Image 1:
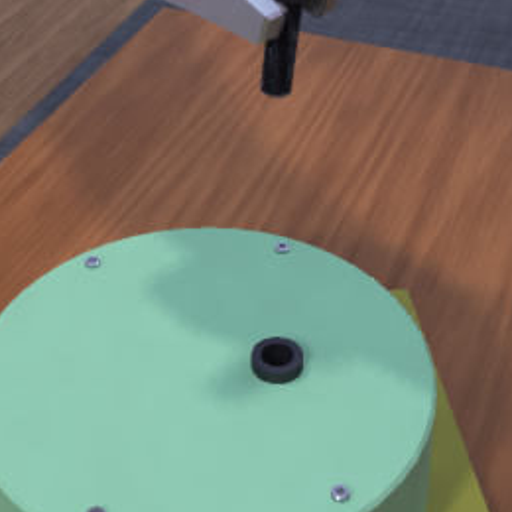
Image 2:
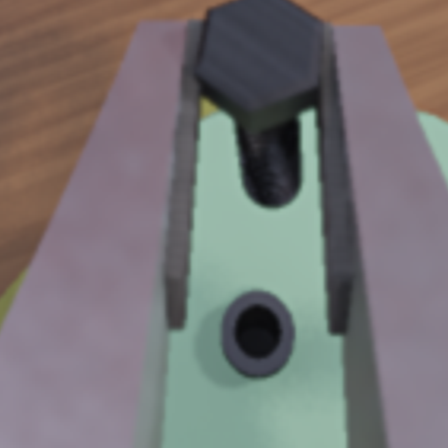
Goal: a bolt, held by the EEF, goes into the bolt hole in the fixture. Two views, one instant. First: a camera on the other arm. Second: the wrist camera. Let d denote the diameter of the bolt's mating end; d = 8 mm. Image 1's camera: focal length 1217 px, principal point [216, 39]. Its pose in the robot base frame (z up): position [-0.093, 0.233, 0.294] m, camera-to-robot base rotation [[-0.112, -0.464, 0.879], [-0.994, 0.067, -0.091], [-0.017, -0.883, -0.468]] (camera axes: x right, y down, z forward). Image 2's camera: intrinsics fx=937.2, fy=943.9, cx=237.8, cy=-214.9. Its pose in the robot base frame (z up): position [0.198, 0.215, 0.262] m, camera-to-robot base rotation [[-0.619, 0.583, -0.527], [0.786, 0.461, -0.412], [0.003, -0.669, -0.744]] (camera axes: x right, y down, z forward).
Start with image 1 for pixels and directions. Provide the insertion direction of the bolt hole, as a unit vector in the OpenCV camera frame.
[0.02, 0.88, 0.47]
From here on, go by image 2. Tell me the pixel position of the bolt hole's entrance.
[257, 331]
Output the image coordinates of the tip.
[272, 179]
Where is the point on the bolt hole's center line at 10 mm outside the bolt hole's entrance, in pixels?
[258, 318]
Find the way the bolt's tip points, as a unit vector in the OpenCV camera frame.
[0.07, 0.72, 0.69]
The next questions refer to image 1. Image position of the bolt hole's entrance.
[277, 354]
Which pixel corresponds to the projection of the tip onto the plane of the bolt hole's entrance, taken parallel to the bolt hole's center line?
[273, 353]
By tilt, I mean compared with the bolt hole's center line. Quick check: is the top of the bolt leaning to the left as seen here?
No.
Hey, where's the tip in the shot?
[275, 89]
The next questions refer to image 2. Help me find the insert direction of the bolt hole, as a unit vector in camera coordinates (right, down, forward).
[0.00, 0.67, 0.74]
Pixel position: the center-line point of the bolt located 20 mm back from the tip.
[264, 100]
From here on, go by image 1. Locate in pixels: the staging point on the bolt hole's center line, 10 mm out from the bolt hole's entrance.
[277, 326]
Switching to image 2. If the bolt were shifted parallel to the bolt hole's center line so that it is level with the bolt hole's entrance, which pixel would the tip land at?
[259, 338]
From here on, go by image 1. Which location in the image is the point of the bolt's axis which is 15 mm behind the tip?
[282, 36]
